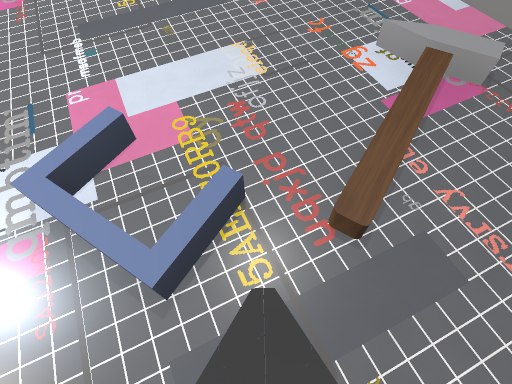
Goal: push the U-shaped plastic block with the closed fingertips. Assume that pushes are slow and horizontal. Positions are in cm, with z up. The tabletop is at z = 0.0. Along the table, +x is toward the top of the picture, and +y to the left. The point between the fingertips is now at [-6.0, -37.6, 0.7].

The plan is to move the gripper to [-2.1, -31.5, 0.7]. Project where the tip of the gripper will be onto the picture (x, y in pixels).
[159, 231]

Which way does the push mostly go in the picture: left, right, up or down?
left

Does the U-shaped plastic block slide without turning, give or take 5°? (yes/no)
yes

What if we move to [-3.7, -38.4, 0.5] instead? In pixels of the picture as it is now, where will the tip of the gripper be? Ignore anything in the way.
[278, 257]
